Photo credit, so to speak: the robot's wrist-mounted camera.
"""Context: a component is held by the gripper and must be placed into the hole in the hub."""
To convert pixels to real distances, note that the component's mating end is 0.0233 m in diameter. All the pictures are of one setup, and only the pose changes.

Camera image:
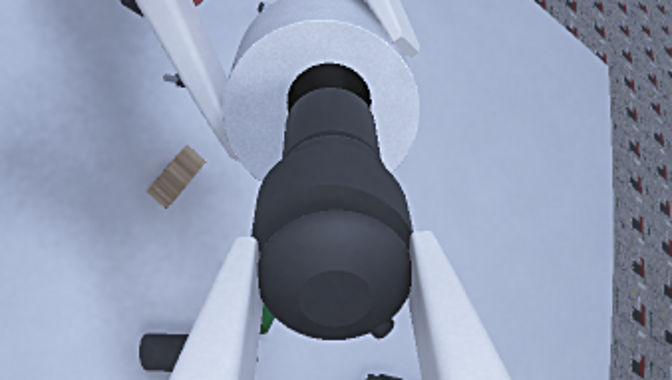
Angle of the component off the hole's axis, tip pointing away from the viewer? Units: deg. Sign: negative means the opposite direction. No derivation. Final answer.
0
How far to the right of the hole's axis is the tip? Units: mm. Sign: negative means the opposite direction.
0.1
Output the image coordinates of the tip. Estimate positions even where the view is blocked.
[330, 127]

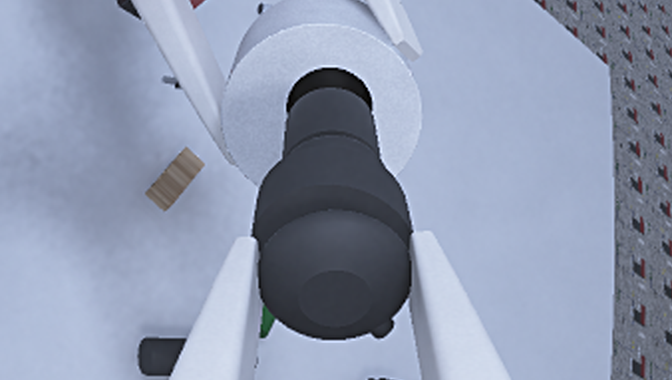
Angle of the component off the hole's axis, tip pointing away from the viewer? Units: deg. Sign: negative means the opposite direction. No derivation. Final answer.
0
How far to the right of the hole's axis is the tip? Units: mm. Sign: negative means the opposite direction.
0.0
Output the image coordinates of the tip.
[330, 127]

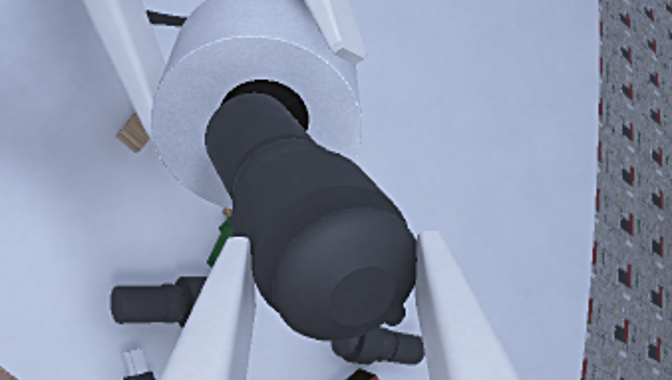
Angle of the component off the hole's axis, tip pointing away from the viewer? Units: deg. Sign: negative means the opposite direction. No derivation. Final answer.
11
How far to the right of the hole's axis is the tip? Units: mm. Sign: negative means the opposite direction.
-3.4
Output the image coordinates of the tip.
[248, 133]

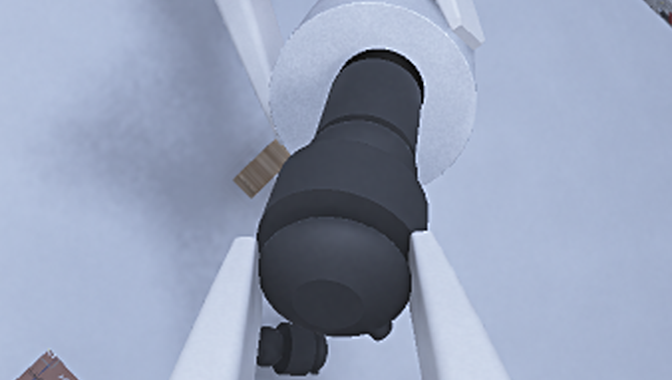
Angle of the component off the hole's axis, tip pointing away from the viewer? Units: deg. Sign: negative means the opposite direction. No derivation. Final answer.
-8
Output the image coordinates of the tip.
[376, 97]

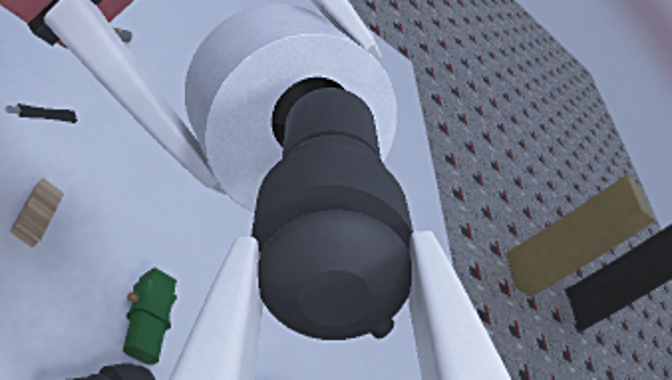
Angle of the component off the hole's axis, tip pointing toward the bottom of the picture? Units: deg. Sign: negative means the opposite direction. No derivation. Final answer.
-1
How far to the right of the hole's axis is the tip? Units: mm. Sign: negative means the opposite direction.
0.1
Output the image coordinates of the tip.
[330, 127]

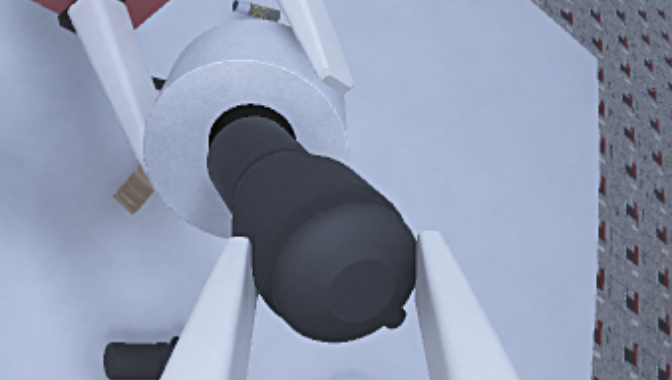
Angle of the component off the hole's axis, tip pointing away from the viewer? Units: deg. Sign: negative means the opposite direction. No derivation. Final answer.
12
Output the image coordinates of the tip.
[249, 158]
